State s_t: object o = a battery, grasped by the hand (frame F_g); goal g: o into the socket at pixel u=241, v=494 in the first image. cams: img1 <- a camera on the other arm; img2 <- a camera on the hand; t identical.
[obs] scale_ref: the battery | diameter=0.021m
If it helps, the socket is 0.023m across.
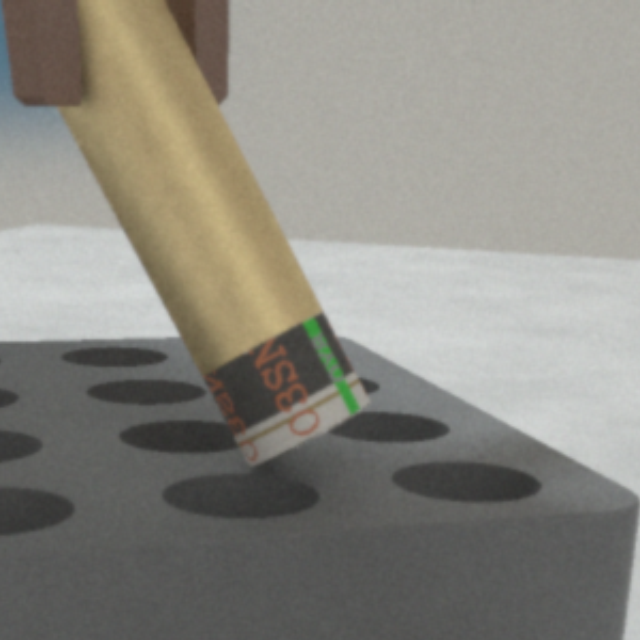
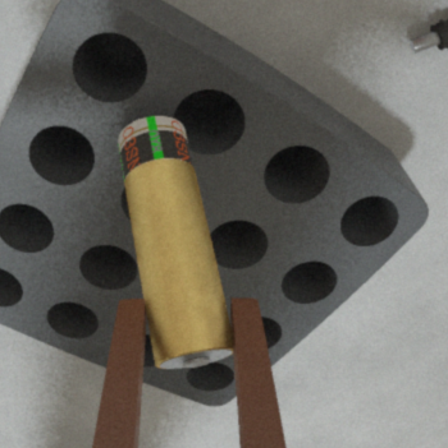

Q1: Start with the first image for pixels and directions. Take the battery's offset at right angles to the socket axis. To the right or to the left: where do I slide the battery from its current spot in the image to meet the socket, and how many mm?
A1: To the left, 10 mm
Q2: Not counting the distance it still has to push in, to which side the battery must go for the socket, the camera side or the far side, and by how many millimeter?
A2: To the camera side, 15 mm.
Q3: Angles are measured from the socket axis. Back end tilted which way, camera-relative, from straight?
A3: Away from the camera.
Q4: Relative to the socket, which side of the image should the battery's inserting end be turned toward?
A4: Left
